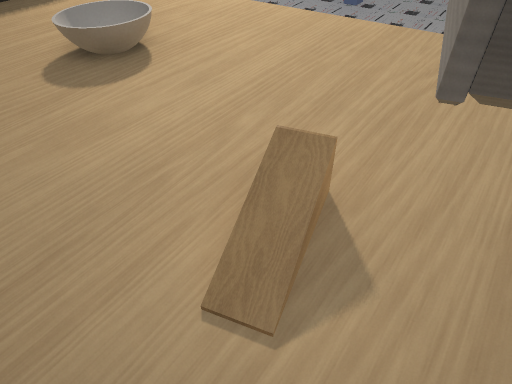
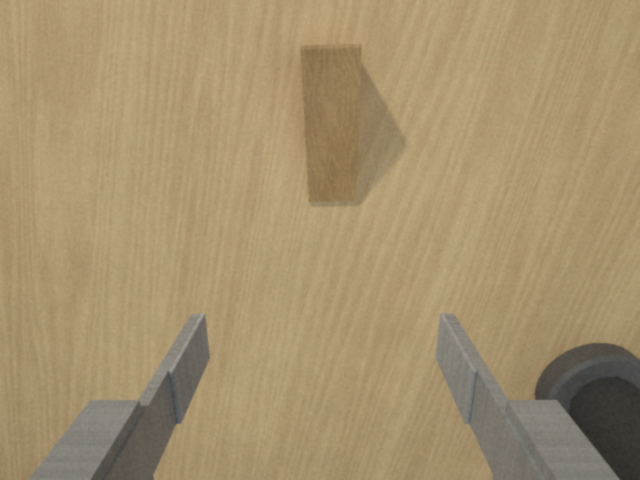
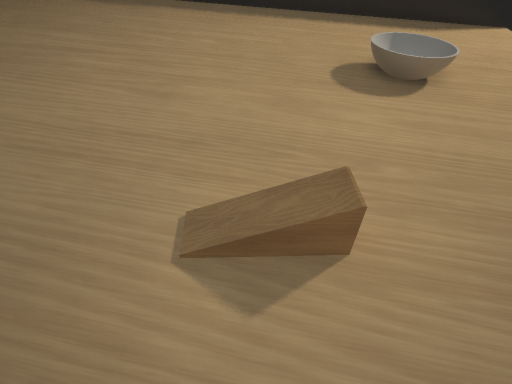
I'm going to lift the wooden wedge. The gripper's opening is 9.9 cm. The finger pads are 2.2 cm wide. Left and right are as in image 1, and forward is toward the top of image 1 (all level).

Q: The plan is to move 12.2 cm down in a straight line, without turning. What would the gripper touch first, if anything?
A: Nothing
